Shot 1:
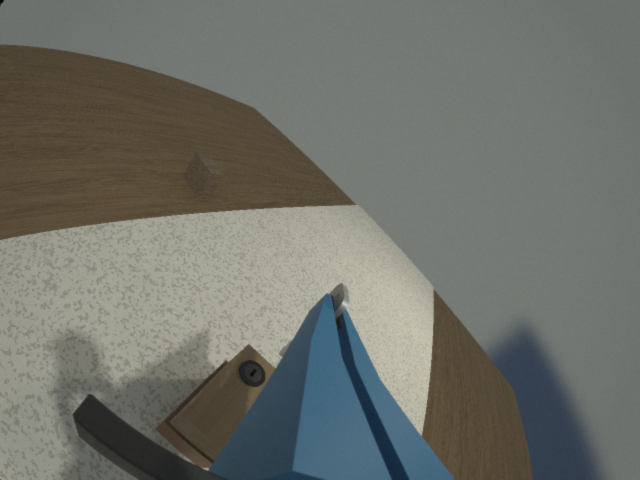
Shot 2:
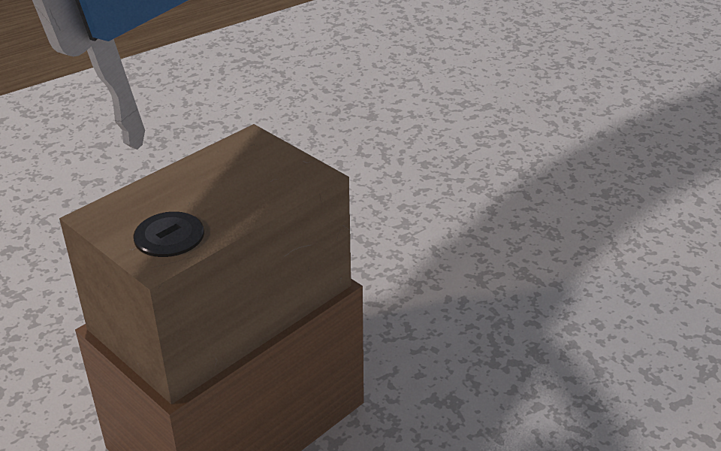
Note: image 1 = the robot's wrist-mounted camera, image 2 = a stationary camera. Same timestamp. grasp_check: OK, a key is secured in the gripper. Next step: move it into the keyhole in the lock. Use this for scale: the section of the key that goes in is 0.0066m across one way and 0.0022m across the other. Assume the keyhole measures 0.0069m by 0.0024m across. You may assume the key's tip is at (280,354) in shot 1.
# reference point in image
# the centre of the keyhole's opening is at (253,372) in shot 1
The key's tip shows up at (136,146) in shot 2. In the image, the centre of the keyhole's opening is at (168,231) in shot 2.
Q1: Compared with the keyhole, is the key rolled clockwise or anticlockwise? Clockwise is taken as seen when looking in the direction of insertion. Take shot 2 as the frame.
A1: Anticlockwise

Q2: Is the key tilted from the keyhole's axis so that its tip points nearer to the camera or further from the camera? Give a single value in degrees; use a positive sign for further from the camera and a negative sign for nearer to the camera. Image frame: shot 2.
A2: +7.3

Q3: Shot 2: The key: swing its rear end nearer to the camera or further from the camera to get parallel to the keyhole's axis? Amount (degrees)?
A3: Further, 7.3 deg

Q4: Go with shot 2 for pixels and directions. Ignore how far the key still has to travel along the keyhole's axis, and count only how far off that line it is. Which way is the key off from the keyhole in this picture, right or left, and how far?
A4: Left, 4.3 mm

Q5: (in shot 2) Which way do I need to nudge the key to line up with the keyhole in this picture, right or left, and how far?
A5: Right, 4.3 mm

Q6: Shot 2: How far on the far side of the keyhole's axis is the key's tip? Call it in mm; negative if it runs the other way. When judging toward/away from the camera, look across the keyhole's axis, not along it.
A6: -0.7

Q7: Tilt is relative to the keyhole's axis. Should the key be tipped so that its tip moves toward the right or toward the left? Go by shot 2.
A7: Its tip should move toward the left.

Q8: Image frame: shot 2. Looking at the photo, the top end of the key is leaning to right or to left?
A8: left
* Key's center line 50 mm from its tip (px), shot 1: (337,299)
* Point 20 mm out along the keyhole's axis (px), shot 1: (268,362)
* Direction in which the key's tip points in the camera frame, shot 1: [-0.64, 0.73, 0.23]
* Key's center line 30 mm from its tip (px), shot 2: (101,47)
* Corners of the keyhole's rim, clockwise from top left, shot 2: (155,234), (176,223), (181,227), (160,238)
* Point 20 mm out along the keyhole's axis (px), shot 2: (158,169)
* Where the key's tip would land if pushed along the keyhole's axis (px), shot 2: (152,235)
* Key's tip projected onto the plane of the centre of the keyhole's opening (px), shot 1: (258,370)
